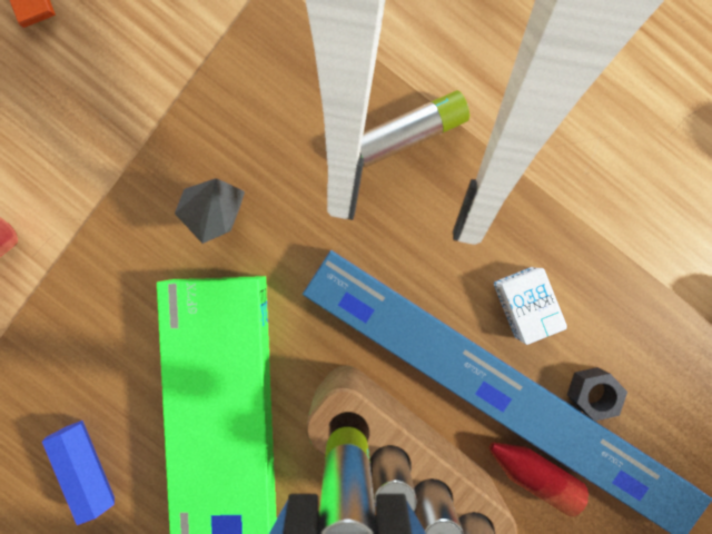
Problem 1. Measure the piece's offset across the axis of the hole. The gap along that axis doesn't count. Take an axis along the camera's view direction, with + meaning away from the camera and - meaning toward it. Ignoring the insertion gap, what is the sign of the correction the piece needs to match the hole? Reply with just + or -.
+
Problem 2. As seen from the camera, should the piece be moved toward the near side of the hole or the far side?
far
